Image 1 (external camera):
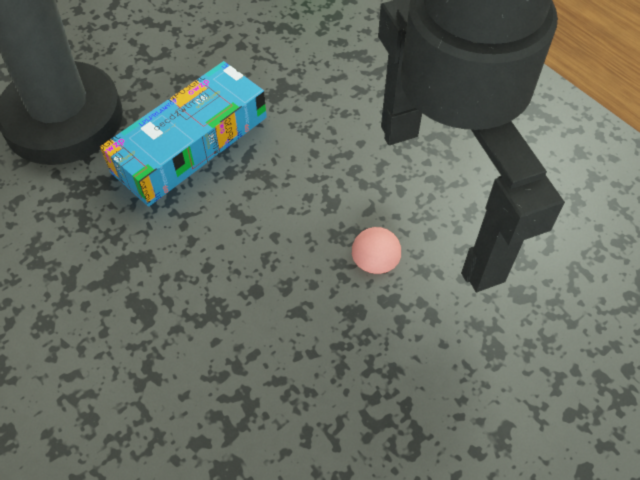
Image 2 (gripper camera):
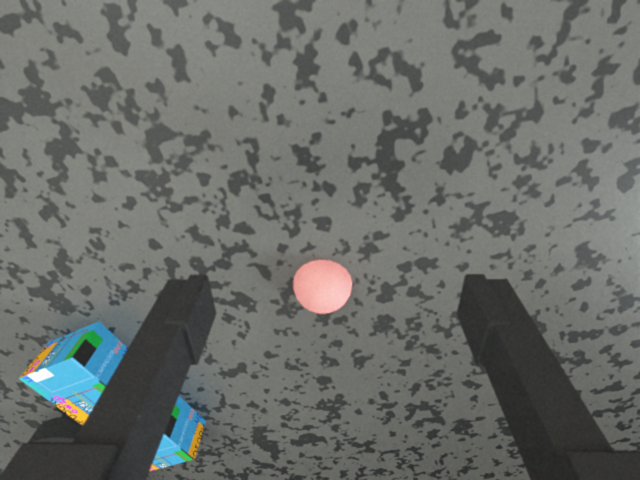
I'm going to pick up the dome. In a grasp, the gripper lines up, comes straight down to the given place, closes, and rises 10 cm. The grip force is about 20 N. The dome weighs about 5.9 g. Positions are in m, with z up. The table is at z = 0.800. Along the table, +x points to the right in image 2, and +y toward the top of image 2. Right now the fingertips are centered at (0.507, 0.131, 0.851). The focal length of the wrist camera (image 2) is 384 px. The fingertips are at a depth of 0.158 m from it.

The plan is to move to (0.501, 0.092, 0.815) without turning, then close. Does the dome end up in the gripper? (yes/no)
no

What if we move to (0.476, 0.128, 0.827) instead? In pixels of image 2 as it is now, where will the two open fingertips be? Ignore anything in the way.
(162, 265) and (377, 264)

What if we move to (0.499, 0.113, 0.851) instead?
(200, 325) and (433, 326)

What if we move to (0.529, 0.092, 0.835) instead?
(275, 333) and (479, 334)

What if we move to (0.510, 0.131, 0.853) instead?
(218, 298) and (469, 298)

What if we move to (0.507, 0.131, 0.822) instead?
(229, 254) and (442, 253)
